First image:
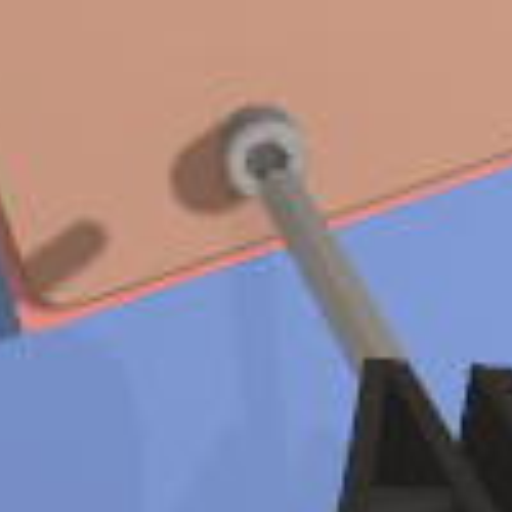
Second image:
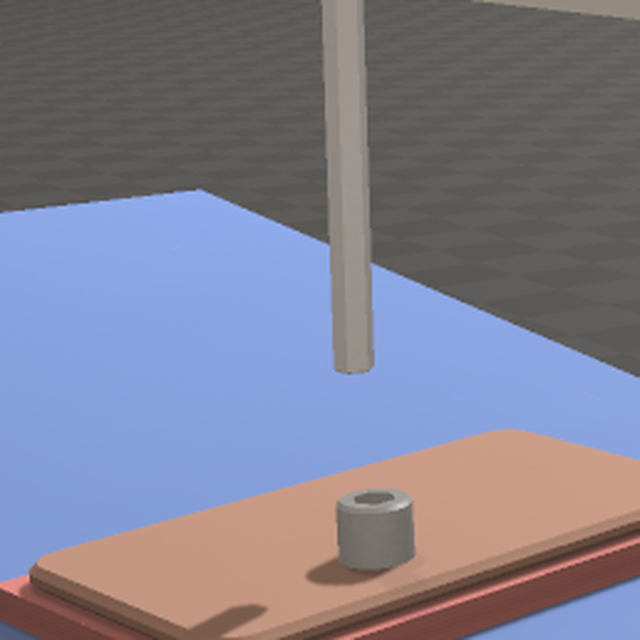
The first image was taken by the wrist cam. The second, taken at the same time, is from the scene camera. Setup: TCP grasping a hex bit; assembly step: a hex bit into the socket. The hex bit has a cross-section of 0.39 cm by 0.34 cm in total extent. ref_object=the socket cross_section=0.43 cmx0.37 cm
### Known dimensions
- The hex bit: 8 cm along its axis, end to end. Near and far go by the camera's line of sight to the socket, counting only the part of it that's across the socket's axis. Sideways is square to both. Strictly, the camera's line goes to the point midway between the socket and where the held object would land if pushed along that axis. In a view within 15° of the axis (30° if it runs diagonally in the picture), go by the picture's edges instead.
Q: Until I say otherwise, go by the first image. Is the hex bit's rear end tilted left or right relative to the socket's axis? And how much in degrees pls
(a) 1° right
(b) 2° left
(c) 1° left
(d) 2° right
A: d
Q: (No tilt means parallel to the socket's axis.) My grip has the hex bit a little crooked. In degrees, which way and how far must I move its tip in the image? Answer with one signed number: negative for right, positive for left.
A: -2°
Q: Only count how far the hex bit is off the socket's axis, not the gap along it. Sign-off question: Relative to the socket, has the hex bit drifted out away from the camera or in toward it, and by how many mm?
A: In toward the camera, 1.8 mm
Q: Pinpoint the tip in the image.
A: (279, 188)
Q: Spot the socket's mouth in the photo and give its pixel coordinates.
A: (267, 163)
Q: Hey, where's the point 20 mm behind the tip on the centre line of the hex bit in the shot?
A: (325, 269)
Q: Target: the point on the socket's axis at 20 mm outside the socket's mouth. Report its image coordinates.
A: (302, 239)
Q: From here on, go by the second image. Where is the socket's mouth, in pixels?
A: (373, 498)
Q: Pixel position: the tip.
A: (354, 370)
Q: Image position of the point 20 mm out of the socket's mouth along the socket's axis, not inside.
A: (362, 291)
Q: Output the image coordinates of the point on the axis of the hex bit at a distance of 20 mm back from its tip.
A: (347, 161)
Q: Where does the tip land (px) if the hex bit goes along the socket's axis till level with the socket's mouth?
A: (361, 495)
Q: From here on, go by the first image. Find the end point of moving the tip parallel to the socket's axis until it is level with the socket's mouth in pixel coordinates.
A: (259, 144)
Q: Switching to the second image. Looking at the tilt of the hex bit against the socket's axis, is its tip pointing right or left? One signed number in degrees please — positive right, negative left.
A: -1
